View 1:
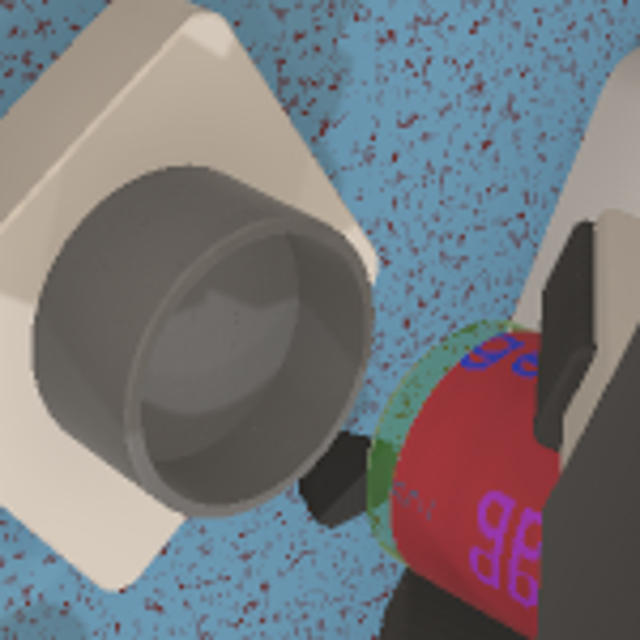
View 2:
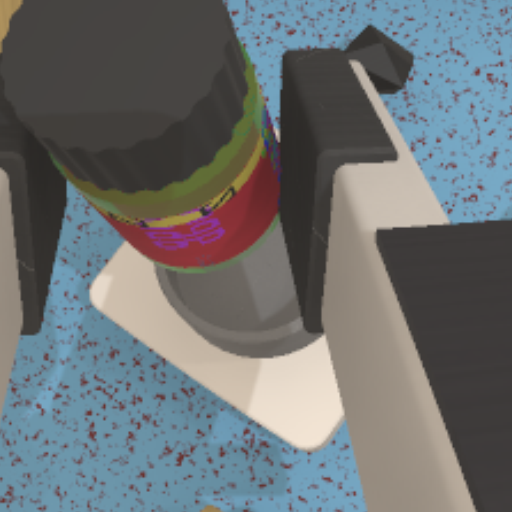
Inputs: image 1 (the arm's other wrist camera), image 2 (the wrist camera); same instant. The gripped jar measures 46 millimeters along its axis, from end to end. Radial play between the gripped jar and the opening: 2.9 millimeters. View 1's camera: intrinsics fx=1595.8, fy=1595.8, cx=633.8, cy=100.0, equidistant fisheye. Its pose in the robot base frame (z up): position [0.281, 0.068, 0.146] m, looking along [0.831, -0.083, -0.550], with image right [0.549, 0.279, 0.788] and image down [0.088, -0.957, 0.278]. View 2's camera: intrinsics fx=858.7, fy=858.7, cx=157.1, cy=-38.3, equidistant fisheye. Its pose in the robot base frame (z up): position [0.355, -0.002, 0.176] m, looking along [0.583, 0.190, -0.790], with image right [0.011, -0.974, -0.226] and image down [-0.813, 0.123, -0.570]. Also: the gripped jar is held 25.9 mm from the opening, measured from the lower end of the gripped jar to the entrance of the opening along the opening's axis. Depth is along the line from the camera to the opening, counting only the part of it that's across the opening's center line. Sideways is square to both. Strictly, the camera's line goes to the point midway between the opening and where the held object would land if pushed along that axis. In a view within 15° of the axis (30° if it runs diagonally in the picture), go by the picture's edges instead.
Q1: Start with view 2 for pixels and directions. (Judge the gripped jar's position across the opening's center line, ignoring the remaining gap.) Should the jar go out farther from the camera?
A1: No

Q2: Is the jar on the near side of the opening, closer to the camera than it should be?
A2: No

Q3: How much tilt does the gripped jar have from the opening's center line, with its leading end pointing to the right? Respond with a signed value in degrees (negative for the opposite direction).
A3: 1

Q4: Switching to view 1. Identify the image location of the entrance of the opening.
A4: (259, 372)

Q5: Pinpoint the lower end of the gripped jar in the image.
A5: (447, 436)

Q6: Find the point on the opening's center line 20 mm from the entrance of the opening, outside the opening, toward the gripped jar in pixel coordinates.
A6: (389, 449)

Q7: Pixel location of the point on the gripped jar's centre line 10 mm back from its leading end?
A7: (525, 476)

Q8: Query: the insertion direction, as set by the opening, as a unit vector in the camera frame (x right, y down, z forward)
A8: [-0.79, -0.28, 0.55]

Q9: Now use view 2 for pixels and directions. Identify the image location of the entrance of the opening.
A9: (251, 244)

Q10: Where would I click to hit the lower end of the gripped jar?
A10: (202, 192)

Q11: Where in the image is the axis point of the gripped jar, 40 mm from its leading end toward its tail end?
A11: (127, 69)

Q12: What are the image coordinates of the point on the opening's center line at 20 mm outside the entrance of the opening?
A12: (234, 207)

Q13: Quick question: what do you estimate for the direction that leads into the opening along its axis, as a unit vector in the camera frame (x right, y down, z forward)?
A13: [0.23, 0.57, 0.79]

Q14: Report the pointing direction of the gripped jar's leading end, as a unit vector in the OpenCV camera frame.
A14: [0.24, 0.56, 0.79]

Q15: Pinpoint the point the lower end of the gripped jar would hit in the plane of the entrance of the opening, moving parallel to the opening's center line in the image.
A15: (228, 242)

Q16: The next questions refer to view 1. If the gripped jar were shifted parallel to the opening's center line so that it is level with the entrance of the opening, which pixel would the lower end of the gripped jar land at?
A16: (272, 338)
